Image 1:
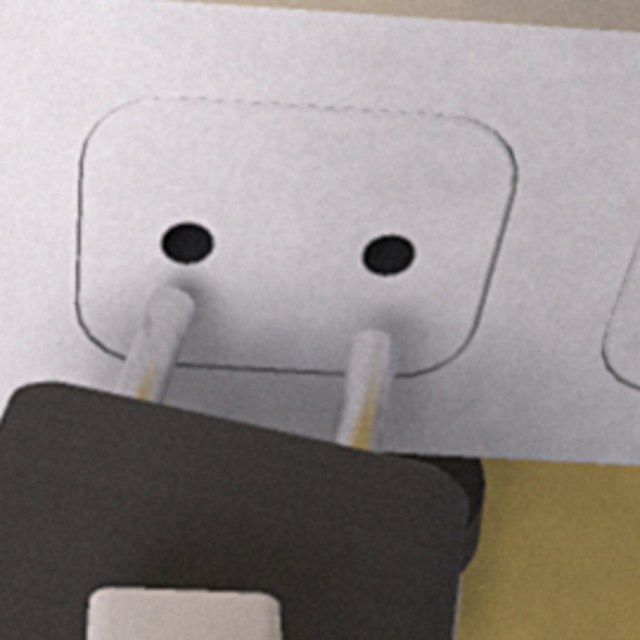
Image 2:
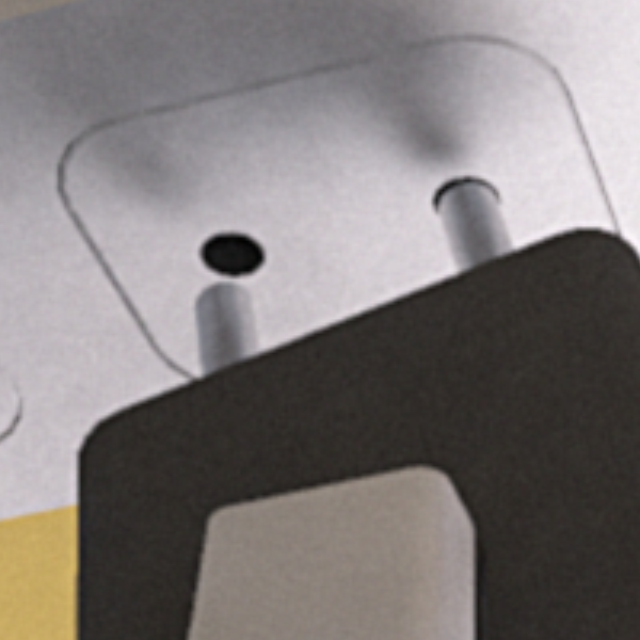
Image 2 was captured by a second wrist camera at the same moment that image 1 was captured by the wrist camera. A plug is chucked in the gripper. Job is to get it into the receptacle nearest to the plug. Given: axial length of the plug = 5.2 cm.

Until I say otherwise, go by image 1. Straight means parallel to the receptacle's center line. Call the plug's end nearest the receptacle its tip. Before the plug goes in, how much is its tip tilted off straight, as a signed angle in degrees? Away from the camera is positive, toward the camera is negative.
-5°

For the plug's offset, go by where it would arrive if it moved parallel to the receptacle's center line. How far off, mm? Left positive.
1.9 mm

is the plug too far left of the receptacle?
yes

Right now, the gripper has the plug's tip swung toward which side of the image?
Right

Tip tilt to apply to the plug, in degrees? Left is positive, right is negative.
+14°

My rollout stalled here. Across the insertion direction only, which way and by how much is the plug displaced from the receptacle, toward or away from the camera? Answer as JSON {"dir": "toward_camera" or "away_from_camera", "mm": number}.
{"dir": "away_from_camera", "mm": 3.2}

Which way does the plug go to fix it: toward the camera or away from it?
Toward the camera, 3.2 mm.
